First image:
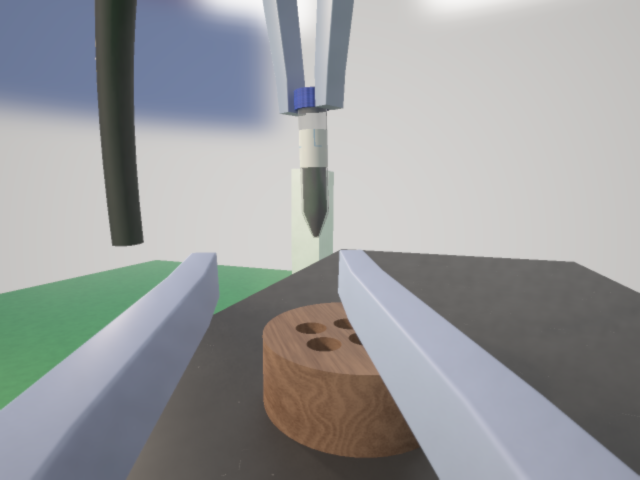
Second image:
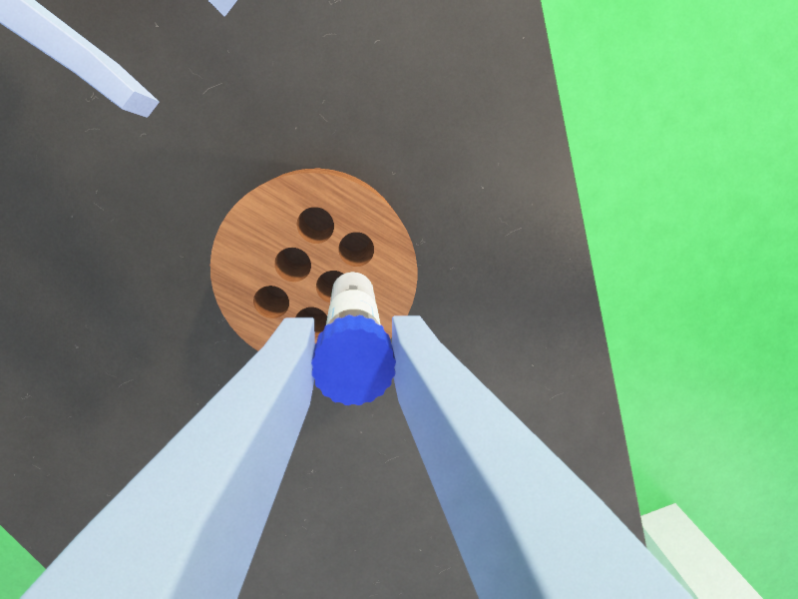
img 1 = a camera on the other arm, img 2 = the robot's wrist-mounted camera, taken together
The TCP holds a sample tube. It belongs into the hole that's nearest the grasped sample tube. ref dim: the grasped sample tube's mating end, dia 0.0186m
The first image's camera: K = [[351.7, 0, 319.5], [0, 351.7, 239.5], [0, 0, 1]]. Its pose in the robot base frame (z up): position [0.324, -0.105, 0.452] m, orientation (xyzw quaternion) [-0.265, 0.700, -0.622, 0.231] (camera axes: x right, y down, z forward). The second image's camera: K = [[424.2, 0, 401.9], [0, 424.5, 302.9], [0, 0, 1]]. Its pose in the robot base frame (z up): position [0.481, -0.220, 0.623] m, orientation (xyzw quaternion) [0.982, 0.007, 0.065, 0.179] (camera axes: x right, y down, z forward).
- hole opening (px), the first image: (311, 328)
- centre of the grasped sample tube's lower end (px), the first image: (316, 237)
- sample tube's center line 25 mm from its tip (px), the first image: (315, 200)
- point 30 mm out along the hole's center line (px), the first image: (311, 286)
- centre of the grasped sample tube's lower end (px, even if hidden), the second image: (352, 283)
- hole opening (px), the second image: (356, 249)
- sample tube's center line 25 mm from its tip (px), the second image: (353, 297)
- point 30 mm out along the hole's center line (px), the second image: (357, 262)
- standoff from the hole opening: 65.5 mm
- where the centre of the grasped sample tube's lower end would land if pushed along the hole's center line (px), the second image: (351, 251)
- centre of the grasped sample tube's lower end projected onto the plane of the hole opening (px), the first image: (315, 328)
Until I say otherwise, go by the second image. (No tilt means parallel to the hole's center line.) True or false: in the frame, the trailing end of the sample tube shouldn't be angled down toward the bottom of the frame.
False
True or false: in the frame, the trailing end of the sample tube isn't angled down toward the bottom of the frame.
True
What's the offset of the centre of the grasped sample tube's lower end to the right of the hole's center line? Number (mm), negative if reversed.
-3.4
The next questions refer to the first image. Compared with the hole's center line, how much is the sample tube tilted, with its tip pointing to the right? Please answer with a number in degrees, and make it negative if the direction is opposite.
2
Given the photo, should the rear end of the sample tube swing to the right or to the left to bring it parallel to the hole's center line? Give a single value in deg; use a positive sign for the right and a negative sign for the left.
2
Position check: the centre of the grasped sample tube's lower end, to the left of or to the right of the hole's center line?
right
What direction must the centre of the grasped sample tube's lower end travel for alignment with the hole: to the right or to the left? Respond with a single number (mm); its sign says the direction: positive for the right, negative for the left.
-3.2
